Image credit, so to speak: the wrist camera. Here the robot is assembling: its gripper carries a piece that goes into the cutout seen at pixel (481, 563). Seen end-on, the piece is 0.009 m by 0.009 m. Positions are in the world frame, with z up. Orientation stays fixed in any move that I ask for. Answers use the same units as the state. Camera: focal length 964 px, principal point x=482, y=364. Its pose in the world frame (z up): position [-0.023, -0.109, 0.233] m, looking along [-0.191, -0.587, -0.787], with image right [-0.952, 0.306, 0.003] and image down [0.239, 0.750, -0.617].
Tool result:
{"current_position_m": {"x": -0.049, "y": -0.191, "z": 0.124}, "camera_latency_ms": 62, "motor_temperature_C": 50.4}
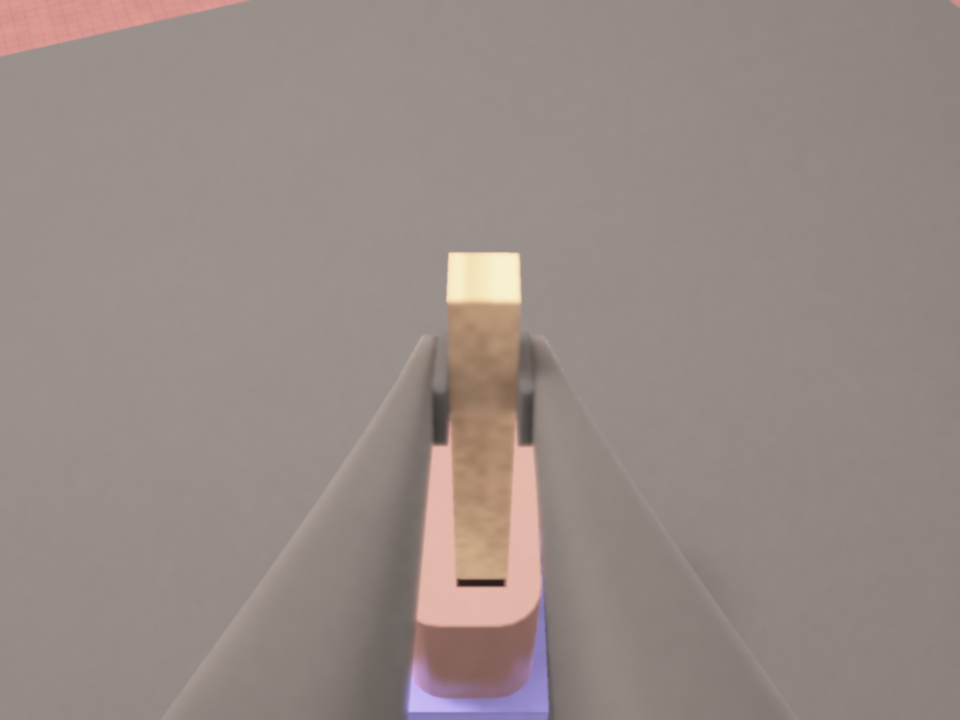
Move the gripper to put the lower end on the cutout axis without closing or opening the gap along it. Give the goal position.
{"x": -0.053, "y": -0.203, "z": 0.124}
